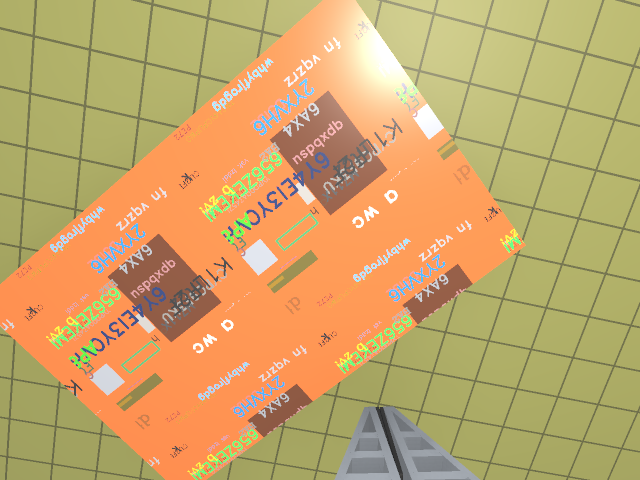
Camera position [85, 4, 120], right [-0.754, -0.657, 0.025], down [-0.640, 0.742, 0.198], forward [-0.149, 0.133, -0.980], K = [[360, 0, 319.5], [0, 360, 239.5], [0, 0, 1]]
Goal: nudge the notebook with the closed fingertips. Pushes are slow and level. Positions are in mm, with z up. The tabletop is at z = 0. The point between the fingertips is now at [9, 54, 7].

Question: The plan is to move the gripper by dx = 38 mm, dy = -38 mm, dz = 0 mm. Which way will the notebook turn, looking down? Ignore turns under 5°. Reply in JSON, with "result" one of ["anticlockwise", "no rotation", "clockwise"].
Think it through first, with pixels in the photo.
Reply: The push goes from [378, 415] to [374, 271].
In the photo, it goes mostly up.
The center of mass is at [255, 269].
The push's line passes right of the center of mass.
Pushing up, right of the center of mass, turns it counterclockwise.
Answer: {"result": "anticlockwise"}
